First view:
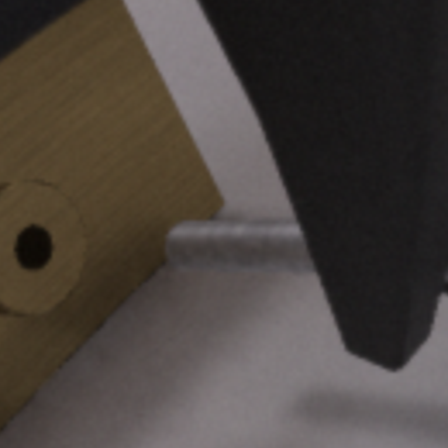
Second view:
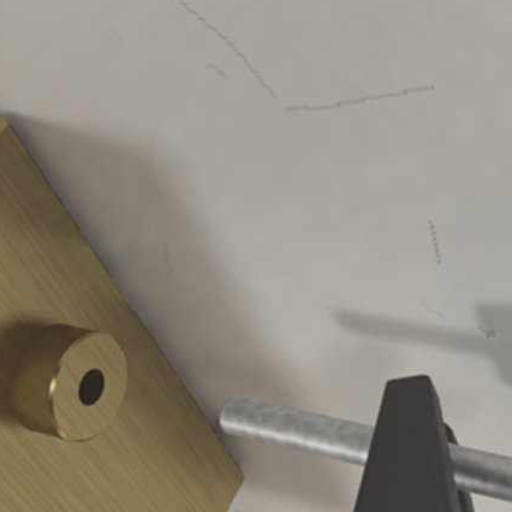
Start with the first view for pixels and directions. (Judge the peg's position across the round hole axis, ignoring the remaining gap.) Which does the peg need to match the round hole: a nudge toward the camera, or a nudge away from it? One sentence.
It needs a nudge toward the camera.
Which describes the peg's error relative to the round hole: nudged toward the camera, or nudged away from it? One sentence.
It's nudged away from the camera.
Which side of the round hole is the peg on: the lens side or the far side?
the far side
